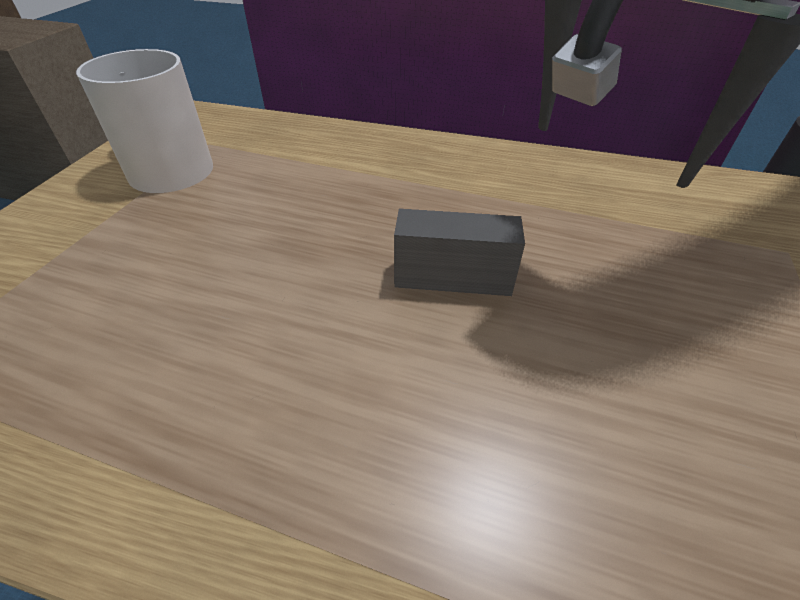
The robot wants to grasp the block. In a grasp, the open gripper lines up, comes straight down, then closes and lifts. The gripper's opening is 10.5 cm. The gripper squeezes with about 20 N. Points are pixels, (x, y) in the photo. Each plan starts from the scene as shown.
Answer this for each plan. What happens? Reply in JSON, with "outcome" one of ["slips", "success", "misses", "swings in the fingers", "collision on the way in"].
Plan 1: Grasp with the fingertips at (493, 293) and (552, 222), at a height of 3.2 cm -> {"outcome": "slips"}
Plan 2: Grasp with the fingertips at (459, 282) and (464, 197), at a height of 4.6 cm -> {"outcome": "success"}
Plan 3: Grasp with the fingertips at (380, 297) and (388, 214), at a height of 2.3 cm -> {"outcome": "misses"}
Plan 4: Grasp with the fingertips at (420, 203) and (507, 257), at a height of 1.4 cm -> {"outcome": "collision on the way in"}
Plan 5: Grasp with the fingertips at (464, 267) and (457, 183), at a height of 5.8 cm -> {"outcome": "misses"}
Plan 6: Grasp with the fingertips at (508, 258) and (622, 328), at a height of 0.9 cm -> {"outcome": "collision on the way in"}
